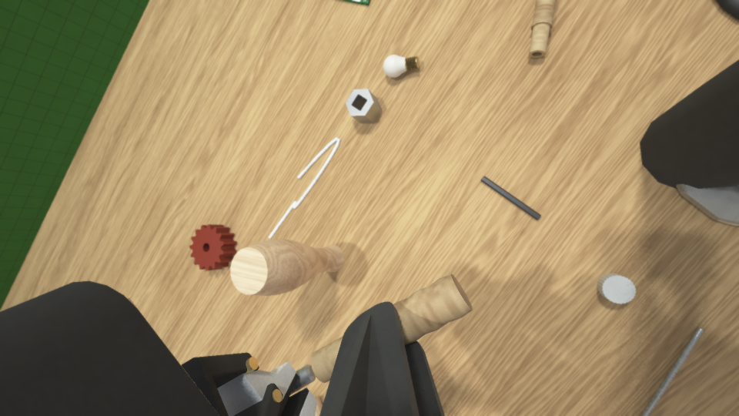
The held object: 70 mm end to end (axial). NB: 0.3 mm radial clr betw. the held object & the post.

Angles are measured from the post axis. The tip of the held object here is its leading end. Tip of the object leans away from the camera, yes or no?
Yes

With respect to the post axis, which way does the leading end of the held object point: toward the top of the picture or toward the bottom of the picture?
Up

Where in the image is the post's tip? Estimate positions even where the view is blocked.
(312, 371)

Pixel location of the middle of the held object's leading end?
(320, 366)

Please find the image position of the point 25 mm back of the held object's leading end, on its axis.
(367, 341)

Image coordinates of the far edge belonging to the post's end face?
(315, 369)

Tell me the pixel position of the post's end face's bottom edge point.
(315, 377)

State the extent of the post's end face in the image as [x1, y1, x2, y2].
[309, 365, 316, 377]

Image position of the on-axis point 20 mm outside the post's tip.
(350, 348)

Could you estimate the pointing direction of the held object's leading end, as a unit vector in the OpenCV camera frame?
[-0.82, 0.53, 0.23]

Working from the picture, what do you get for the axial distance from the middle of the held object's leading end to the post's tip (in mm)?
4 mm

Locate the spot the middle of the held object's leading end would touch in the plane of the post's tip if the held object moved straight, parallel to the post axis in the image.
(312, 371)
